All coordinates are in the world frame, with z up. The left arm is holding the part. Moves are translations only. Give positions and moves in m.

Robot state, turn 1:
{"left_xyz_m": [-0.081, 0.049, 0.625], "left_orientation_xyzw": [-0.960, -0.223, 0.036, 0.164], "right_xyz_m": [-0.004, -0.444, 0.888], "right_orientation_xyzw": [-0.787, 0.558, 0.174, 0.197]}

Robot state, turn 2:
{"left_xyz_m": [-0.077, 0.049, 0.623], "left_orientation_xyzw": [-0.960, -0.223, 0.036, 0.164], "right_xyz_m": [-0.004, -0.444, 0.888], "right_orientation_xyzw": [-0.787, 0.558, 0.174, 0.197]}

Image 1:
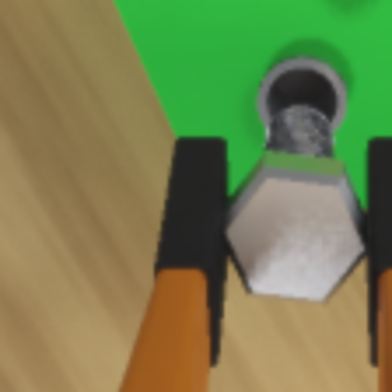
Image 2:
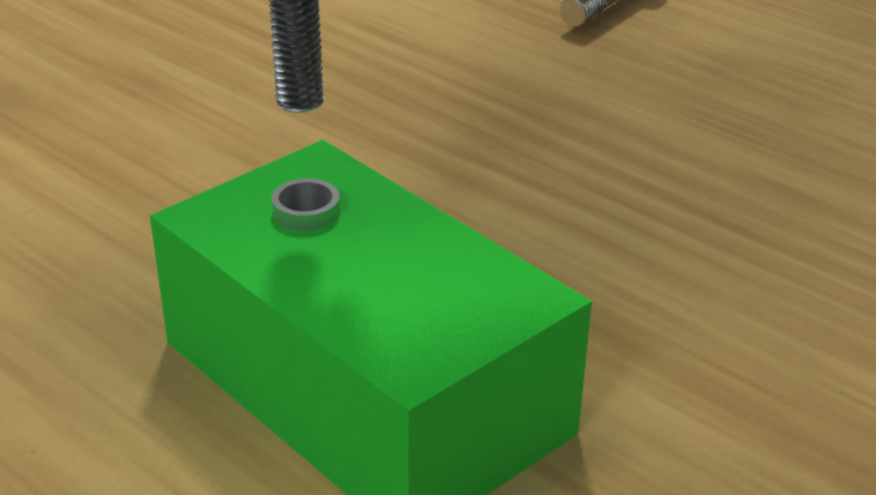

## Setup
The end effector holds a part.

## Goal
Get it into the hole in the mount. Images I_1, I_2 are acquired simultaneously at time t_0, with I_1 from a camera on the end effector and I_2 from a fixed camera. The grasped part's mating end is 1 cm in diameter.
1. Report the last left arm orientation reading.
[-0.960, -0.223, 0.036, 0.164]

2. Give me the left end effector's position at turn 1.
[-0.081, 0.049, 0.625]

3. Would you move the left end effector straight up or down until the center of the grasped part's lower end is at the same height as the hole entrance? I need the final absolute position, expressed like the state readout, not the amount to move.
[-0.077, 0.049, 0.600]

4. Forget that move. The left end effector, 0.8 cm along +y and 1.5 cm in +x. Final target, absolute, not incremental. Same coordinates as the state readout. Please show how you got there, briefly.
Now at [-0.077, 0.049, 0.623]
Move by [0.015, 0.008, 0.000]
x: -0.077 + 0.015 = -0.062
y: 0.049 + 0.008 = 0.057
z: 0.623 + 0.000 = 0.623
Final answer: [-0.062, 0.057, 0.623]
